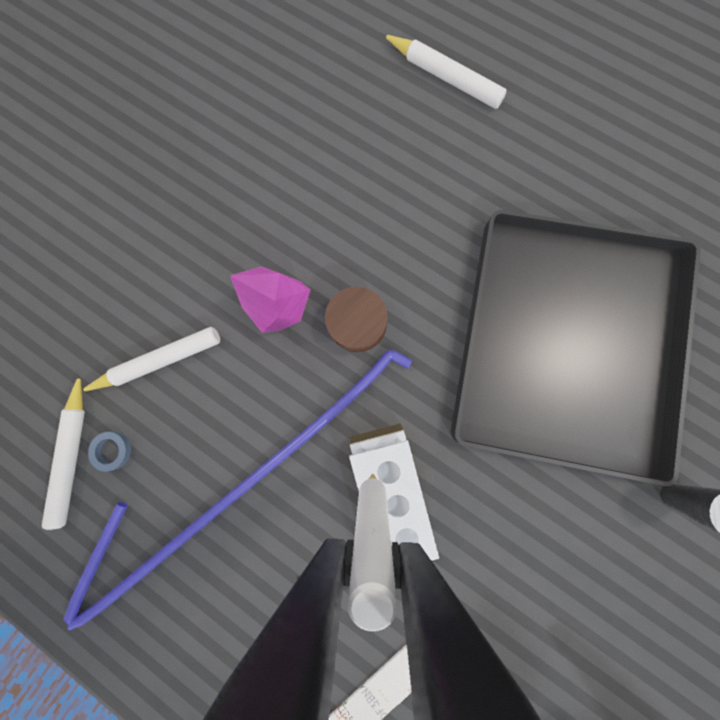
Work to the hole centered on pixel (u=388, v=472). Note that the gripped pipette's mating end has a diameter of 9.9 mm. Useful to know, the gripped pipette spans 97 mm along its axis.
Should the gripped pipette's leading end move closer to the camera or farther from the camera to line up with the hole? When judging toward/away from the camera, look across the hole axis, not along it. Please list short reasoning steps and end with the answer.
Tip at (372, 475), hole at (388, 472)
Gap along the axis ≈ 18.2 mm
Pushed straight in, it lands at (371, 463)
Its miss has a component of 11.9 px closer to the camera
Scale that way ≈ 1.73 px/mm
Offset = 11.9 / 1.73 = 6.9 mm
Answer: Farther

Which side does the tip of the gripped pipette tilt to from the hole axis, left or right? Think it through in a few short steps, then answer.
Tip at (372, 475)
50 mm back along its center line: (372, 520)
If it were straight, that would be at (377, 526)
The difference has a component of 3.6 px left
At about 2.65 px/mm, that's 3.6 / 2.65 = 1.4 mm
Its rear end leans asin(1.4 / 50) = 2° that way, so its tip points right
Answer: Right

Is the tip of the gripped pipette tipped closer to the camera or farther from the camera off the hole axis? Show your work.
Tip at (372, 475)
50 mm back along its center line: (372, 520)
If it were straight, that would be at (377, 526)
The difference has a component of 6.4 px closer to the camera
At about 2.57 px/mm, that's 6.4 / 2.57 = 2.5 mm
Its rear end leans asin(2.5 / 50) = 3° that way, so its tip points farther from the camera
Answer: Farther

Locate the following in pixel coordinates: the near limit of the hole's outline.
(387, 461)

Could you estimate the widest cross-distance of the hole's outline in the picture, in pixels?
24 px

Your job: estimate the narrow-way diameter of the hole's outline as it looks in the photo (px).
23 px

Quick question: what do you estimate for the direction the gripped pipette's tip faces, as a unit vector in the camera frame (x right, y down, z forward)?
[0.04, -0.02, 1.00]

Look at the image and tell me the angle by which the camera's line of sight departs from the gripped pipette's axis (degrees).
19°

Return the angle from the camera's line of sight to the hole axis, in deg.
21°

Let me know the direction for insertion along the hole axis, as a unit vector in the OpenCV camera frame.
[0.00, -0.06, 1.00]

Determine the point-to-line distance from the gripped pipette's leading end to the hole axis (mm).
11.1 mm
